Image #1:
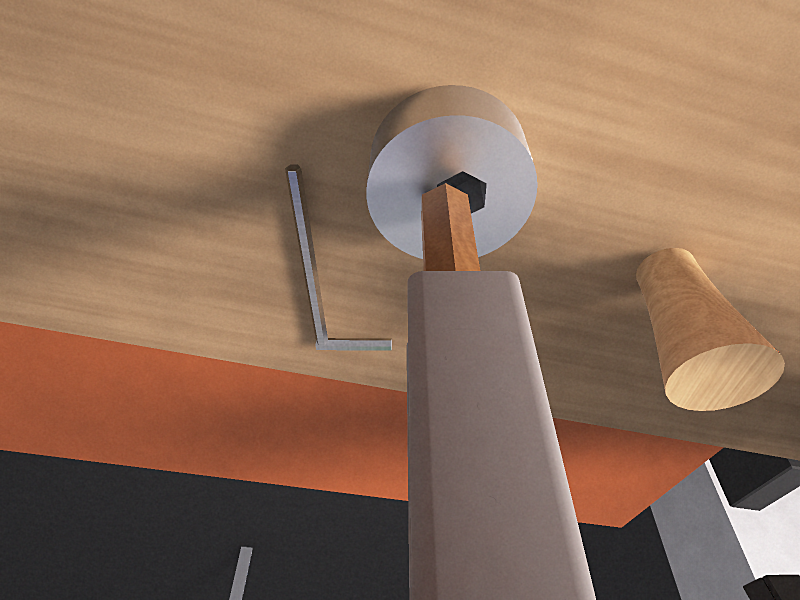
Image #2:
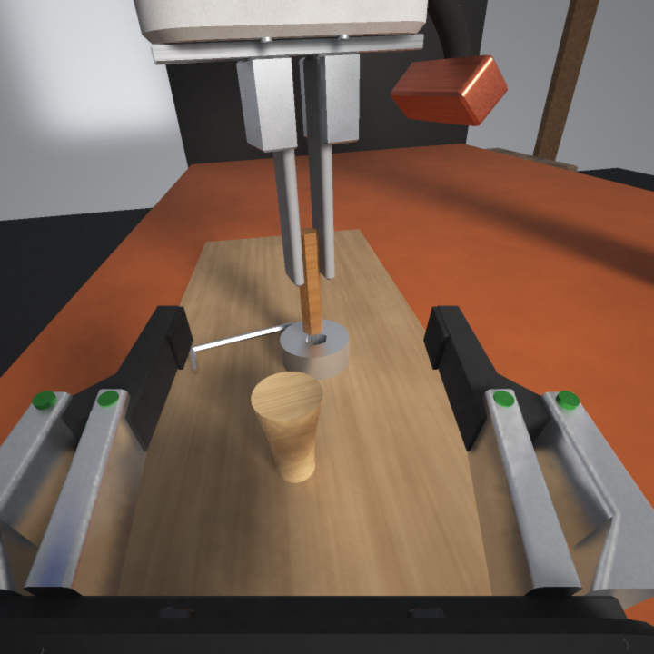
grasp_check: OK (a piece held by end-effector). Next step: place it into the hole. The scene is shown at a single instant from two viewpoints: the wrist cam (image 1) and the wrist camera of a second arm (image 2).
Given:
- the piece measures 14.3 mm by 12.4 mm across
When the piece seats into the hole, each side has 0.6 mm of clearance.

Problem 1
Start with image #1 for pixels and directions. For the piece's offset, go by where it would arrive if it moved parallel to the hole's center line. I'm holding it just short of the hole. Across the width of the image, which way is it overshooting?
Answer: To the left.
